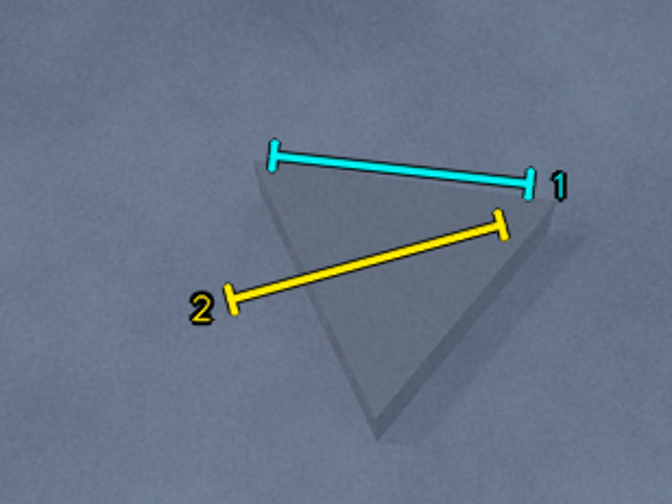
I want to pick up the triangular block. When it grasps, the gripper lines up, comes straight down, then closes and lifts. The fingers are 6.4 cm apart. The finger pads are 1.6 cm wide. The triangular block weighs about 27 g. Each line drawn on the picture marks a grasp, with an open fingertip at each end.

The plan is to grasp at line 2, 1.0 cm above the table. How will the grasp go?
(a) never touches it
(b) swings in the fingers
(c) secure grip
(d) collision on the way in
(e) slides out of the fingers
d
